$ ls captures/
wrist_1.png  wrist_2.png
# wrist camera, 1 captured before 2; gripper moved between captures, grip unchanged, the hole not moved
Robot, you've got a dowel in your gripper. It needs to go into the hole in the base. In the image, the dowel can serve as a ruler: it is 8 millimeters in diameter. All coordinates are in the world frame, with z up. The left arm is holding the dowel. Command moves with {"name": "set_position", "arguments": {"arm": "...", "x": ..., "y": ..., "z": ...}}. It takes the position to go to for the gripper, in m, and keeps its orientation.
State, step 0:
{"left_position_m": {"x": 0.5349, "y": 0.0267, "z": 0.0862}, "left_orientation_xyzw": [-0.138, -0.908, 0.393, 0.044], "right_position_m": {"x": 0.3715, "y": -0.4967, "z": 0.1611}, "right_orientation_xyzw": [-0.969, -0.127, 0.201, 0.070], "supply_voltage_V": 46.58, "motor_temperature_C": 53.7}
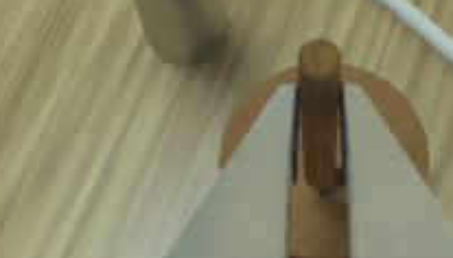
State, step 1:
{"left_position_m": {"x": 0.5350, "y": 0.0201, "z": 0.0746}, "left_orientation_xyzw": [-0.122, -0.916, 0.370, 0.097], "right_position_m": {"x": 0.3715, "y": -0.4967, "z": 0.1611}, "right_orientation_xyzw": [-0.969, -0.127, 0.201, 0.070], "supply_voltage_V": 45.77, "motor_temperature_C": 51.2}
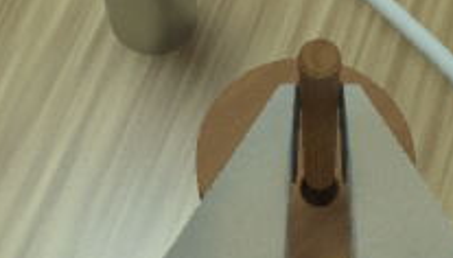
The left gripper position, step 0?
{"x": 0.5349, "y": 0.0267, "z": 0.0862}
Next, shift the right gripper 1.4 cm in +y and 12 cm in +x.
{"name": "set_position", "arguments": {"arm": "right", "x": 0.4915, "y": -0.4827, "z": 0.1611}}
